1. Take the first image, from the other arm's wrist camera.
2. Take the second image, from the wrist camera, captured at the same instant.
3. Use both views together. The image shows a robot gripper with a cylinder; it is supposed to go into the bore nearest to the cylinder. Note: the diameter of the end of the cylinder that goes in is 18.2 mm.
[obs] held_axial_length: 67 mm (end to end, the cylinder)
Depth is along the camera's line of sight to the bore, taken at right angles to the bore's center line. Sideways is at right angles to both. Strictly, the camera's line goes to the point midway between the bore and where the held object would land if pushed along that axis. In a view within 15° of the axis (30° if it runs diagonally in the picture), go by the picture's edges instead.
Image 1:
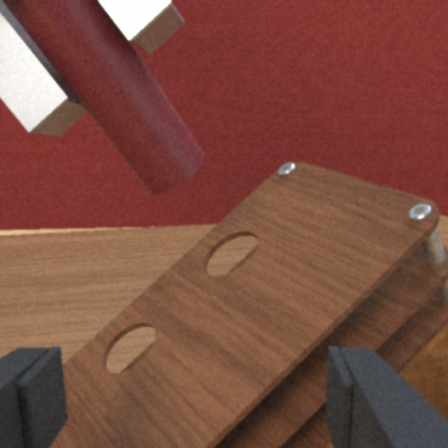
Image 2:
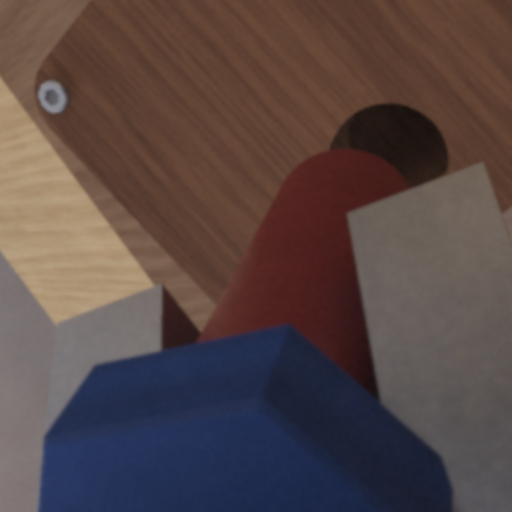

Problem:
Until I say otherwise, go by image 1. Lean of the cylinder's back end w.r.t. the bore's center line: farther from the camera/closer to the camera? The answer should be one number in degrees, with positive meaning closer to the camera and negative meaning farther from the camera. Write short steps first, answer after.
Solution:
If it were straight, the cylinder would be seen about 66° from end-on
It's seen about 71° from end-on
Its back end leans 71 - 66 = 5° farther from the camera, so its tip points closer to the camera
So: -5

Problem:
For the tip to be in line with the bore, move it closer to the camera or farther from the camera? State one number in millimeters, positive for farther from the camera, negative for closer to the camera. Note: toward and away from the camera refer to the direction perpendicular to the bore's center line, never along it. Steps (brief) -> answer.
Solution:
Image 1: tip at (176, 172), bore at (230, 252)
Image 2: tip at (344, 217), bore at (387, 163)
Let g be the gap along the axis, d the offset away from image 1's camera, and s the offset to the right in image 1
s ≈ -0.2 mm
In image 1 it looks 25.9 mm out along the axis: 0.84 g + 0.54 d = 25.9
In image 2 it looks -0.9 mm across the axis (right is positive): 0.84 d - 0.54 s = -0.9
Solving: g = 31.6 mm, d = -1.2 mm
So: 1.2

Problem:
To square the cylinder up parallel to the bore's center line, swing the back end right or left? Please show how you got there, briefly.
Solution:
Tip at (176, 172)
30 mm back along its center line: (105, 73)
If it were straight, that would be at (110, 73)
The difference has a component of 4.6 px left
At about 4.16 px/mm, that's 4.6 / 4.16 = 1.1 mm
Its back end leans asin(1.1 / 30) = 2° that way, so its tip points right
So: Right

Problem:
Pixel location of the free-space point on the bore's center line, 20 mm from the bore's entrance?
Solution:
(197, 203)

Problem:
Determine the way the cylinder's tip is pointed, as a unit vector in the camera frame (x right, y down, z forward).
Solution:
[0.51, 0.63, 0.58]

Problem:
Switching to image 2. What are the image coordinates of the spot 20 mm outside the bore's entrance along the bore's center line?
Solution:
(364, 200)

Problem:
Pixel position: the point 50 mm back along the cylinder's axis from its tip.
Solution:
(267, 442)

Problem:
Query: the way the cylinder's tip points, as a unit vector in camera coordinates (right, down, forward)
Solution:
[0.28, -0.47, 0.84]

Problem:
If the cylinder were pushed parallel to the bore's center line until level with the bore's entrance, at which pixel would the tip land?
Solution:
(385, 155)

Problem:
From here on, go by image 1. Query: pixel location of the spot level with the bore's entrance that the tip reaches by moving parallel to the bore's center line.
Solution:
(231, 255)

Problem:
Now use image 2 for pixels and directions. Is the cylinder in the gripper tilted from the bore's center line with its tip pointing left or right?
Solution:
Left

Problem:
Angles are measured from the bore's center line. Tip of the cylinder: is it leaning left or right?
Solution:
Left.

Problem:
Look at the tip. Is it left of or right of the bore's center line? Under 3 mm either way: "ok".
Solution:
ok
